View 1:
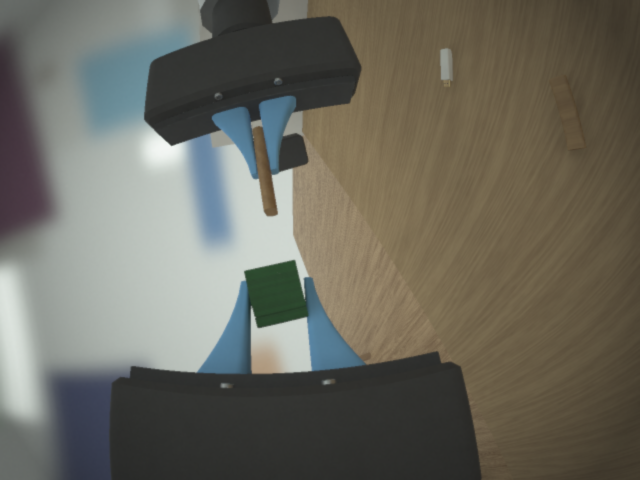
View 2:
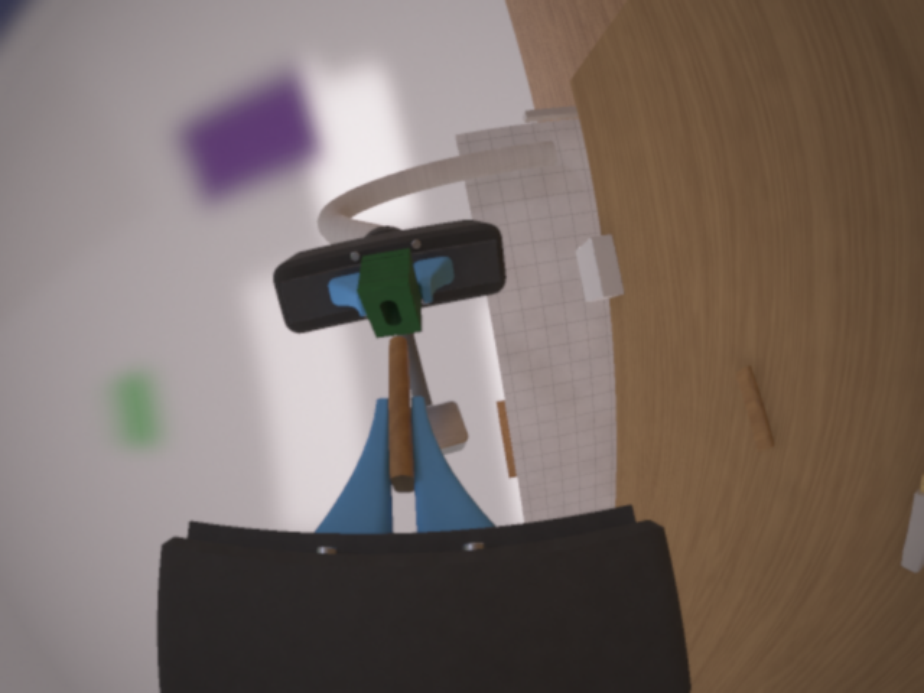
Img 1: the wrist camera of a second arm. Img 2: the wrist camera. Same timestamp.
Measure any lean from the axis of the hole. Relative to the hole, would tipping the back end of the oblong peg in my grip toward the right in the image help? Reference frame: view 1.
No

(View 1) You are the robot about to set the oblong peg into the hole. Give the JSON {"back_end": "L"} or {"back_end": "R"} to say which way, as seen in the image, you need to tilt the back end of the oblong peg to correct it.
{"back_end": "L"}

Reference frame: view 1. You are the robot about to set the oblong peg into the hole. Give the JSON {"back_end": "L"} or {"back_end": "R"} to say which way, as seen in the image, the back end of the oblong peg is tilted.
{"back_end": "R"}

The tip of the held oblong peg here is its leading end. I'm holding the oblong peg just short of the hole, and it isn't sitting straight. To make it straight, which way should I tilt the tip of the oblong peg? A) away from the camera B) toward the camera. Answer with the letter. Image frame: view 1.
A

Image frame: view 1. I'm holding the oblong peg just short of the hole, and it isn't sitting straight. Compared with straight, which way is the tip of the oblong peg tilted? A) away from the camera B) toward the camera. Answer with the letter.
B

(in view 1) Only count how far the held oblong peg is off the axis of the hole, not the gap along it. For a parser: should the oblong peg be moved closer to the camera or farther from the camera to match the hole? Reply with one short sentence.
It should be moved closer to the camera.

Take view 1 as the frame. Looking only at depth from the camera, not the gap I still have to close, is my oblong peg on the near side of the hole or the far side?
It's on the far side.

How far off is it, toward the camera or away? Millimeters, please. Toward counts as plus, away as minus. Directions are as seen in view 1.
-9.6 mm

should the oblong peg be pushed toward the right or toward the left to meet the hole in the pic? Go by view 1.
toward the left
